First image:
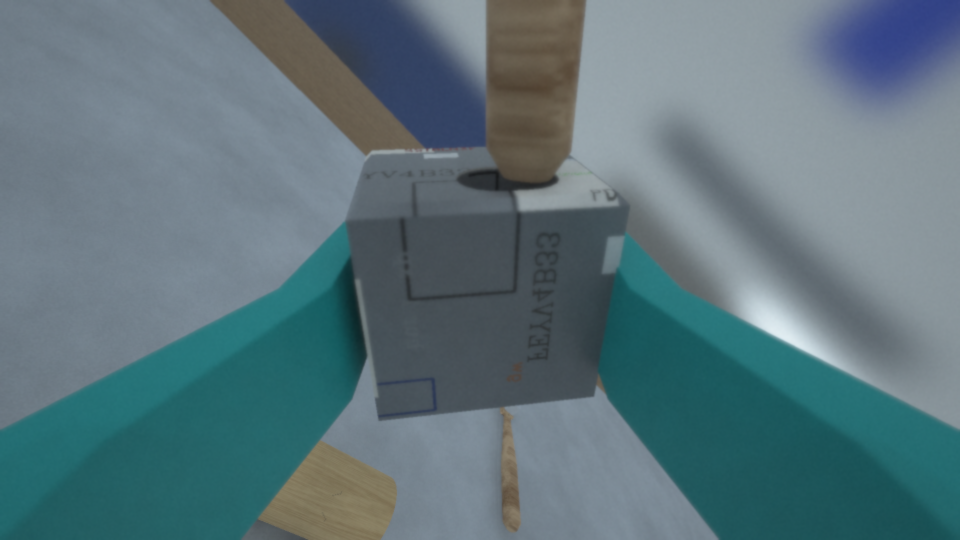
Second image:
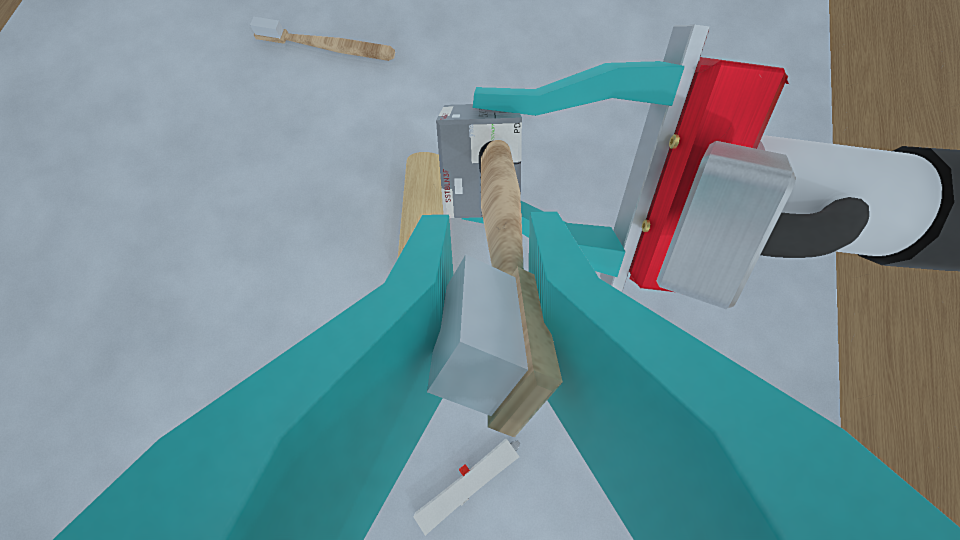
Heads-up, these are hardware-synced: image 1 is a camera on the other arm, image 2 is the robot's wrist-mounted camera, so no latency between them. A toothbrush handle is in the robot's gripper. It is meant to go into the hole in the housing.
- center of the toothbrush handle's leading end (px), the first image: (526, 175)
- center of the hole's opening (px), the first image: (507, 177)
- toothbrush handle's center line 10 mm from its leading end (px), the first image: (530, 103)
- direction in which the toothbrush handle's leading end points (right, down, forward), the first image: [0.01, 0.86, 0.50]
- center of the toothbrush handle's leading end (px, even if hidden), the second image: (495, 153)
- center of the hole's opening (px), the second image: (494, 161)
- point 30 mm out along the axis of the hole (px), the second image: (496, 188)
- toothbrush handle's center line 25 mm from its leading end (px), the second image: (497, 175)
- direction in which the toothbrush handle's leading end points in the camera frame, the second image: [0.00, -0.50, 0.86]
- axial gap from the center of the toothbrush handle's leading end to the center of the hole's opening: 0 mm
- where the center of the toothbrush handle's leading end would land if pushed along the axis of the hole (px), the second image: (495, 153)
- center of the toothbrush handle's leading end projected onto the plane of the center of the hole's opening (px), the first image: (526, 177)
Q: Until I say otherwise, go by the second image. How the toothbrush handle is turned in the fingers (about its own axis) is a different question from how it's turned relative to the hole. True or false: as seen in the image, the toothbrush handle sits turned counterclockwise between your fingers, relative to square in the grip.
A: False
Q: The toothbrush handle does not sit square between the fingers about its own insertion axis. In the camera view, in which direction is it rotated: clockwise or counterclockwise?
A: Clockwise
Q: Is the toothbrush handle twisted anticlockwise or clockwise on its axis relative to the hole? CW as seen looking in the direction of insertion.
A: clockwise
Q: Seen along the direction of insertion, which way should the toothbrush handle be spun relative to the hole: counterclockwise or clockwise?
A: It should be spun counterclockwise.
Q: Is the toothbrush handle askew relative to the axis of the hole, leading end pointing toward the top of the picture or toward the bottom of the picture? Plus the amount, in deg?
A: 1 degree up
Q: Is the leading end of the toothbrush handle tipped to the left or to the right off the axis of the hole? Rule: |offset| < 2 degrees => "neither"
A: neither
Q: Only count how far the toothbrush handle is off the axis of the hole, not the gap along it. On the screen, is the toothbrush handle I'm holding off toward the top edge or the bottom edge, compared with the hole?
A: top
